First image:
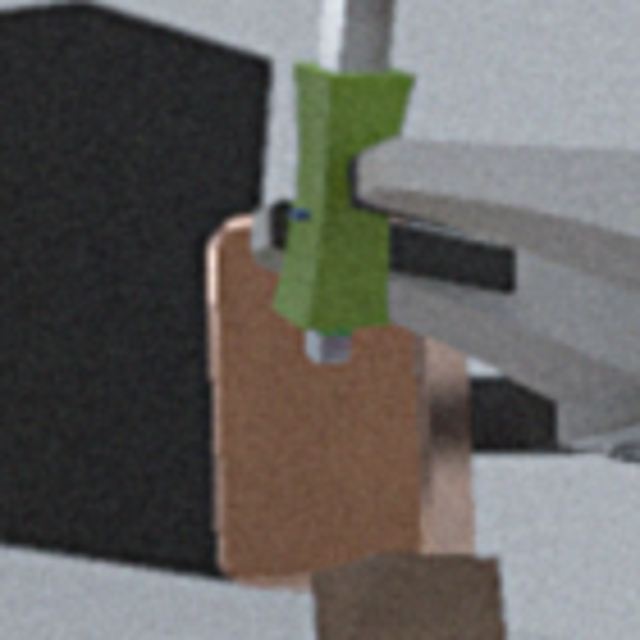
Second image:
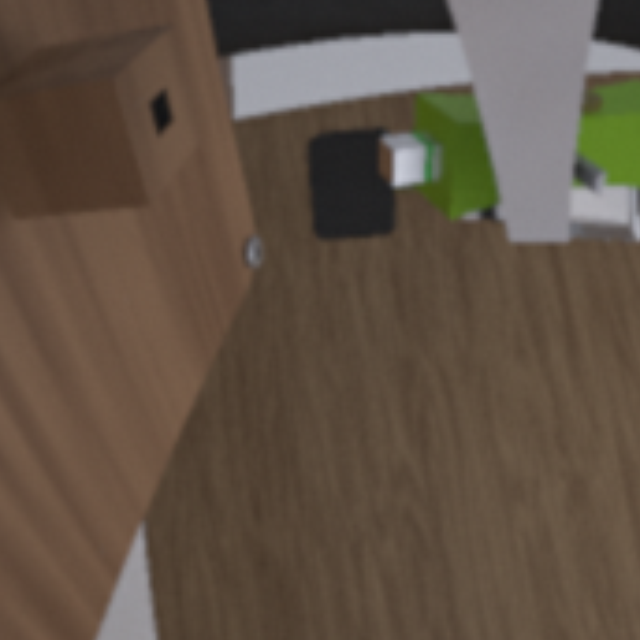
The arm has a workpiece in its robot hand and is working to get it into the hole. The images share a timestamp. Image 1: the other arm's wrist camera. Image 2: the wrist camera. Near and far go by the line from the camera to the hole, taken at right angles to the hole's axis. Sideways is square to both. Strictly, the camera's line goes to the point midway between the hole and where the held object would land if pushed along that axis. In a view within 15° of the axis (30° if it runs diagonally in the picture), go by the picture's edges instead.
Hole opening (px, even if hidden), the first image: x=403, y=565
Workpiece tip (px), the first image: x=326, y=357
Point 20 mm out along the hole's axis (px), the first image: x=389, y=383
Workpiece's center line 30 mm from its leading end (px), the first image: x=352, y=81
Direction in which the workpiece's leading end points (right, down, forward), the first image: [-0.04, 0.92, 0.39]
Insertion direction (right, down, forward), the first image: [0.04, 0.98, -0.21]
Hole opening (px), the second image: x=161, y=111
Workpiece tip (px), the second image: x=386, y=161
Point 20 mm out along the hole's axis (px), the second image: x=351, y=97
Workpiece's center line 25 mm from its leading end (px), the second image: x=608, y=136
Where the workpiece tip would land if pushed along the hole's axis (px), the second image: x=152, y=173
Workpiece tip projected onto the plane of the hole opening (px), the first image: x=341, y=572
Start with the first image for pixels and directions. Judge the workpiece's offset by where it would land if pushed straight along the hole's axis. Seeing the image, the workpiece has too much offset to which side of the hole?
The left
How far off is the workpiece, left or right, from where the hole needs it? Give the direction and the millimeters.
6.5 mm left
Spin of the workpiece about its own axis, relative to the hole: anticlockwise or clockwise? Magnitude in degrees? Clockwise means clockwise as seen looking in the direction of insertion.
Can't tell exactly from this view: probably between 32 degrees clockwise and 21 degrees anticlockwise. I'd look again from closer, or from another side.
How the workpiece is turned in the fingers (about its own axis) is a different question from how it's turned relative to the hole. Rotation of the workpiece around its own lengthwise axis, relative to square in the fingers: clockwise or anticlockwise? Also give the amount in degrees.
Unclear from this view: probably between 34 degrees clockwise and 19 degrees anticlockwise. A closer look or another angle would help.
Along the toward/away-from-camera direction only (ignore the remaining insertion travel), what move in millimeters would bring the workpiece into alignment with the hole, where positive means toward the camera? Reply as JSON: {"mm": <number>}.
{"mm": 1.8}
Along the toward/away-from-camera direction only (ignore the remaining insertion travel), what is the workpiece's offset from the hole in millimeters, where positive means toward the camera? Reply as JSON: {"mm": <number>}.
{"mm": -1.8}
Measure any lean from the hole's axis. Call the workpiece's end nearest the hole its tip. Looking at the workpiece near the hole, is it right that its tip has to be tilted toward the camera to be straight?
Yes
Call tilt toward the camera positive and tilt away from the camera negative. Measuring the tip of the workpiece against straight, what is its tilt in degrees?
-34°
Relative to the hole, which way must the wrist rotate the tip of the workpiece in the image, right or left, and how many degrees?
Right, 9 degrees
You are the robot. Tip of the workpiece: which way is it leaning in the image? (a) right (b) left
b
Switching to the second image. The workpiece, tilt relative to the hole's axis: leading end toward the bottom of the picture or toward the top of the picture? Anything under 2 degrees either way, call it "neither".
Down
